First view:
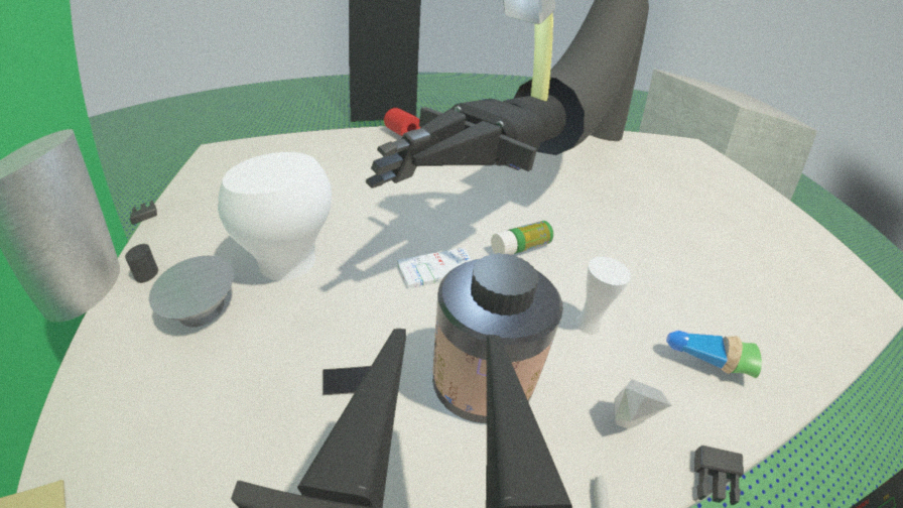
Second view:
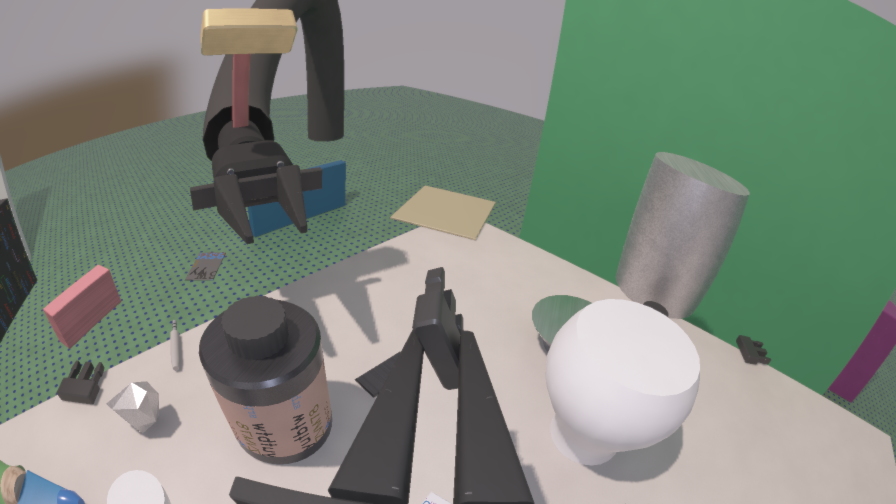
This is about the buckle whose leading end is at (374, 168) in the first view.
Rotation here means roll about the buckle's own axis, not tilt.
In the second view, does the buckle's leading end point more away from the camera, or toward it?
away
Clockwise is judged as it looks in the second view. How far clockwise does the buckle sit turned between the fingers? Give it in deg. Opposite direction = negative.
-21
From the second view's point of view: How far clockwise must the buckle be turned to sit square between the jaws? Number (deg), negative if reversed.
+21
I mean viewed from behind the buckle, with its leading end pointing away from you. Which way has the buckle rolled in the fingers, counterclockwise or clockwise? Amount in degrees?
counterclockwise, 21°
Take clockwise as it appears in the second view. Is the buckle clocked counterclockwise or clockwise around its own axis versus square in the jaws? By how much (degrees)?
counterclockwise, 21°
